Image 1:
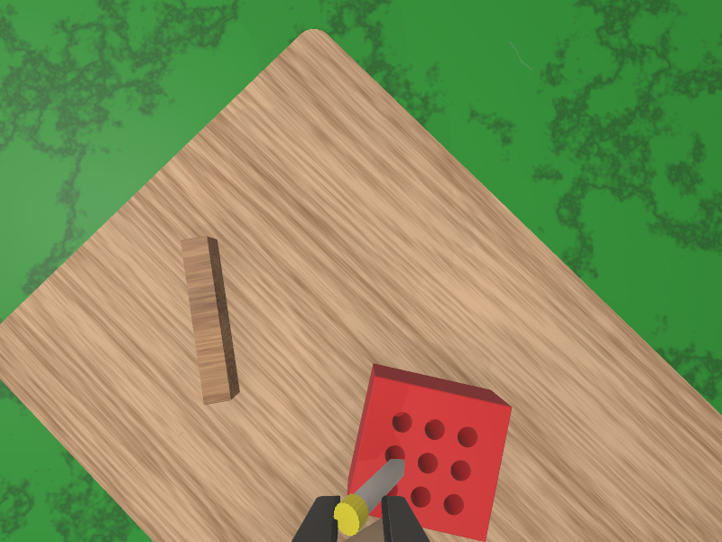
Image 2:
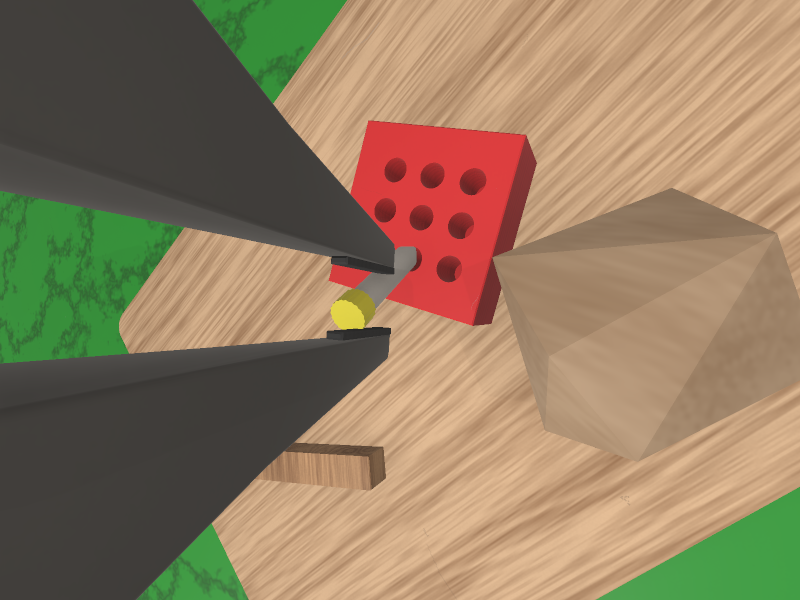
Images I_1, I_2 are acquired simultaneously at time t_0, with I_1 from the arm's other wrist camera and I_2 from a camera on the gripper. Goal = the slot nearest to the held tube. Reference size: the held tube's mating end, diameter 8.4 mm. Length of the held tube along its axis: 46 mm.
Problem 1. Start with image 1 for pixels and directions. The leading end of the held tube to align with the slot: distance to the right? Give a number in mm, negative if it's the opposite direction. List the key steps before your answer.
Tip at (402, 461), slot at (395, 455)
Gap along the axis ≈ 1.7 mm
Pushed straight in, it lands at (402, 459)
Its miss has a component of 6.1 px to the right
Scale that way ≈ 2.21 px/mm
Offset = 6.1 / 2.21 = 2.8 mm
Answer: -2.8

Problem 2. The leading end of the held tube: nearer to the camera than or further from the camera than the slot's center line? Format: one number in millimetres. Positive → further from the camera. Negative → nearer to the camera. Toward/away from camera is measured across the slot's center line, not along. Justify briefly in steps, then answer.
Image 1: tip at (402, 461), slot at (395, 455)
Image 2: tip at (413, 249), slot at (410, 259)
Let g be the gap along the axis, d the offset away from image 1's camera, and s the offset to the right in image 1
s ≈ 2.8 mm
In image 1 it looks 2.9 mm out along the axis: 0.42 g + 0.91 d - 0.02 s = 2.9
In image 2 it looks -0.1 mm out along the axis: 0.43 g - 0.81 d + 0.41 s = -0.1
Solving: g = 1.7 mm, d = 2.5 mm
Answer: 2.5

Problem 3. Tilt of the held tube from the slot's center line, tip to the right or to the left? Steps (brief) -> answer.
Tip at (402, 461)
30 mm back along its center line: (370, 495)
If it were straight, that would be at (412, 501)
The difference has a component of 40.3 px to the left
At about 2.69 px/mm, that's 40.3 / 2.69 = 15.0 mm
Its tail end leans asin(15.0 / 30) = 30° that way, so its tip points to the right
Answer: Right
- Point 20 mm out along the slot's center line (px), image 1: (399, 479)
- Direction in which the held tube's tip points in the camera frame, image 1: [0.51, 0.04, 0.86]
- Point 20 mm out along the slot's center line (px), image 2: (384, 251)
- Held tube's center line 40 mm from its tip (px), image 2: (359, 304)
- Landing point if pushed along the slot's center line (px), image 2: (415, 250)

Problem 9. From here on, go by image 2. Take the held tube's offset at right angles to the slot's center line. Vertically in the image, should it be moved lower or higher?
Lower

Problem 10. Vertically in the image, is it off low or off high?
High

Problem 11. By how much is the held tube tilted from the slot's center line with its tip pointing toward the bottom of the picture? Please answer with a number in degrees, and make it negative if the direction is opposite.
-29

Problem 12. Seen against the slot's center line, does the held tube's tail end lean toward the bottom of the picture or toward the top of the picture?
Down
